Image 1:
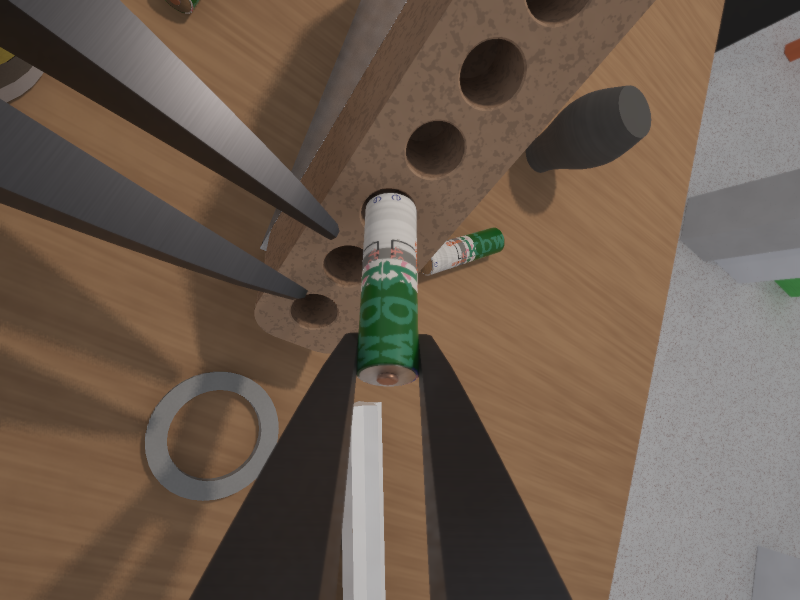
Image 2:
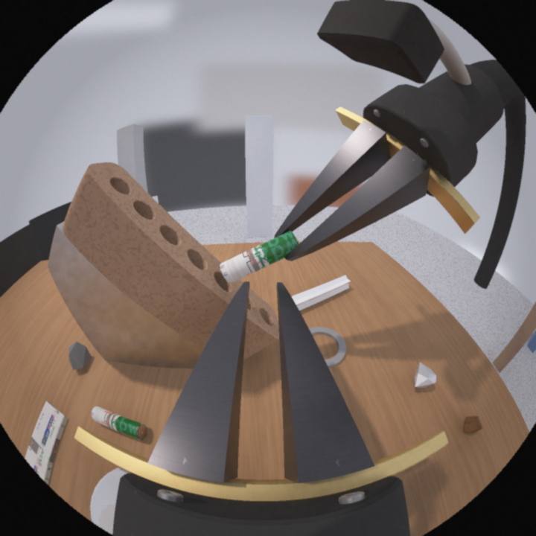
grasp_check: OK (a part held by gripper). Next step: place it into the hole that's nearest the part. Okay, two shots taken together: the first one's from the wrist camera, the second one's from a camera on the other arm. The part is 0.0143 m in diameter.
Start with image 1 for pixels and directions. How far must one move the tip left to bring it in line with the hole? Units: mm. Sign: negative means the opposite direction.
+0.9

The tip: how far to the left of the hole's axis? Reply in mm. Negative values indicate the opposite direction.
-0.9

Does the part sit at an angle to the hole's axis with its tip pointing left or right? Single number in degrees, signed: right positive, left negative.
+7.6

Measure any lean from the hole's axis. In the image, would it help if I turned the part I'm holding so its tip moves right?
No

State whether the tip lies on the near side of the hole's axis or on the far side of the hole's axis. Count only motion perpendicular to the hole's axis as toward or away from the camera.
near side

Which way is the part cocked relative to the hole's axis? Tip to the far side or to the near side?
near side
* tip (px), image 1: [391, 210]
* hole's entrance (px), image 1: [388, 214]
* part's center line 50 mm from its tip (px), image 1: [387, 376]
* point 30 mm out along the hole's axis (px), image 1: [397, 276]
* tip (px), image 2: [224, 274]
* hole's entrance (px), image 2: [223, 281]
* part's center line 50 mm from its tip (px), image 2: [295, 240]
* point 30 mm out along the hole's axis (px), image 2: [256, 253]
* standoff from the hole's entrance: 6.2 mm
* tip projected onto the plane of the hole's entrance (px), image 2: [218, 279]
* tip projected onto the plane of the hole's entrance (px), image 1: [389, 199]
